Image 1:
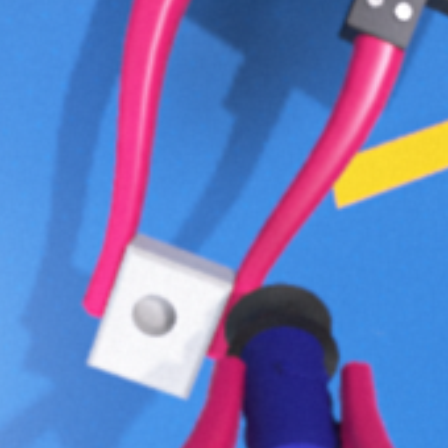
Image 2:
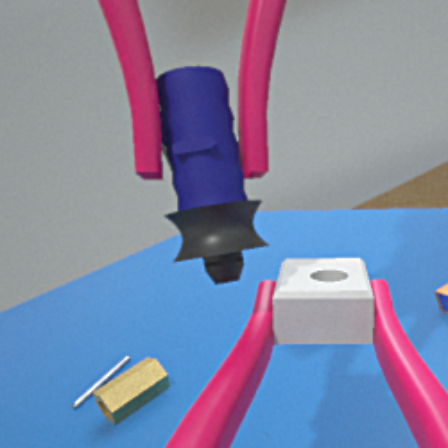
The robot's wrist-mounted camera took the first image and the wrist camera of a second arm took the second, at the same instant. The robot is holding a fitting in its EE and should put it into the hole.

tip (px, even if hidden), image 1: (276, 311)
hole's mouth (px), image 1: (154, 315)
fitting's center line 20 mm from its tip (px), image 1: (281, 358)
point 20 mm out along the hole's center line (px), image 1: (141, 342)
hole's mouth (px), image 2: (329, 275)
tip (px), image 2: (227, 282)
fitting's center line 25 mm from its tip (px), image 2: (211, 195)
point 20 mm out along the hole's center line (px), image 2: (329, 212)
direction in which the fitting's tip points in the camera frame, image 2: [0.17, 0.98, 0.04]
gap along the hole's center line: 3.0 mm
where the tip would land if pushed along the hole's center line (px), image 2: (228, 292)
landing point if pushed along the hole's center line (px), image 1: (276, 307)

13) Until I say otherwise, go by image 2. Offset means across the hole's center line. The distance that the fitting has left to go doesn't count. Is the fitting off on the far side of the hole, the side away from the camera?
No

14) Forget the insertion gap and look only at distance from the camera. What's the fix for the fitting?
Move it away from the camera.

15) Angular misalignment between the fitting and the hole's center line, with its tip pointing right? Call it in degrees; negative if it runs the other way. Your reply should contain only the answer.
8

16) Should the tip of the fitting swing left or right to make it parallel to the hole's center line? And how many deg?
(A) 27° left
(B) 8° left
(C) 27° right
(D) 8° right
B

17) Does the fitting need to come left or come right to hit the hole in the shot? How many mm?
Right, 30.3 mm

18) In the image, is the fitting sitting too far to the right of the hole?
No

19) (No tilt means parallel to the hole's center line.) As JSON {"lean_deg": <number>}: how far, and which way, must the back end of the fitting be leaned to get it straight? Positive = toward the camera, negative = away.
{"lean_deg": 14}
